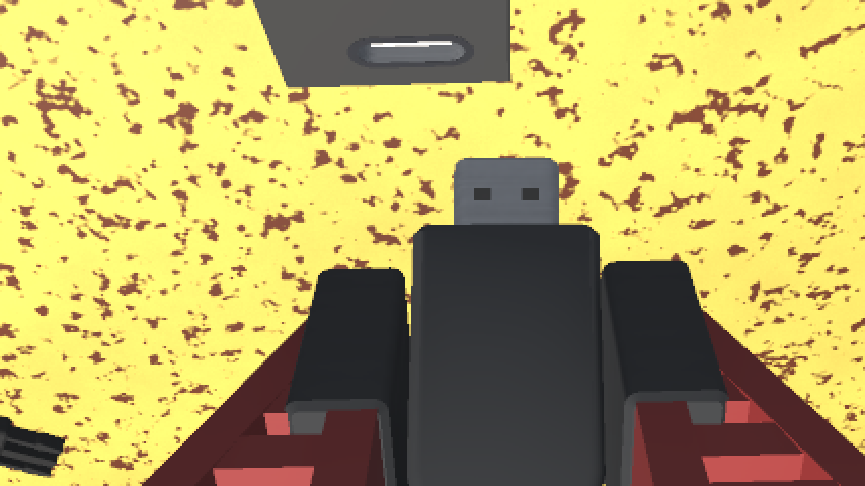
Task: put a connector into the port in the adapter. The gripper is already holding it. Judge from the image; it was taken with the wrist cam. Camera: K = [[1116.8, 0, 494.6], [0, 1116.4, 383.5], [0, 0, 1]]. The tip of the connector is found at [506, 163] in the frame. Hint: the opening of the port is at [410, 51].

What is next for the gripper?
Swing the connector's rear end 2° further from the camera, pivoting on its tip. Shift the connector 8 mm to the left and 1 mm further from the camera. Then slide it straight in.
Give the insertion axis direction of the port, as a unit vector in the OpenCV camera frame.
[-0.02, -0.97, 0.24]
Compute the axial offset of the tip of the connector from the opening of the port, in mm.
10
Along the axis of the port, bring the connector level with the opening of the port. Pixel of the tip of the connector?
[503, 46]
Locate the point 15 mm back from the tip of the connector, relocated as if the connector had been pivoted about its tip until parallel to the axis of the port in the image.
[511, 344]
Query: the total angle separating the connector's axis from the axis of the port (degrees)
3
